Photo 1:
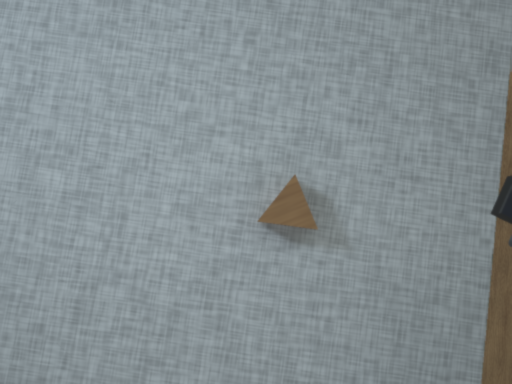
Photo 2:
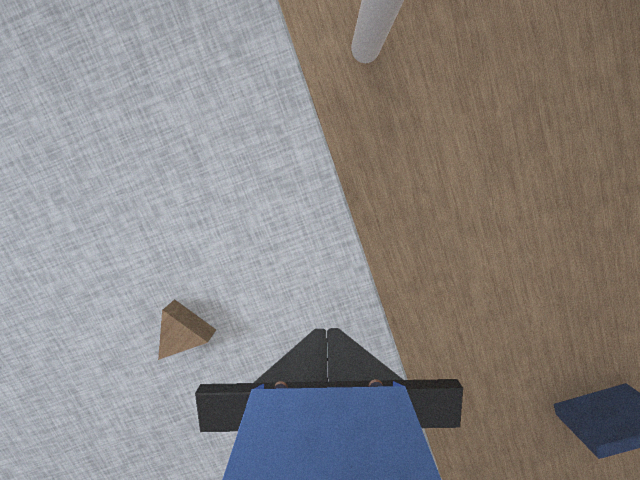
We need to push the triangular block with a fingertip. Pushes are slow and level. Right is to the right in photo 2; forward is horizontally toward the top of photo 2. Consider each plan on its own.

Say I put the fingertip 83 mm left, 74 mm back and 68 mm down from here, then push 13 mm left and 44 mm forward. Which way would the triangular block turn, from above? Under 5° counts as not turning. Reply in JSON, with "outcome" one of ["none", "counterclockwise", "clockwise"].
{"outcome": "counterclockwise"}

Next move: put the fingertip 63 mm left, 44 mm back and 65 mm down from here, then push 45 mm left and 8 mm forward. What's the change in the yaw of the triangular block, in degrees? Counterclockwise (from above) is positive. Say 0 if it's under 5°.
0

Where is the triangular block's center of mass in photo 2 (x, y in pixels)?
(181, 331)
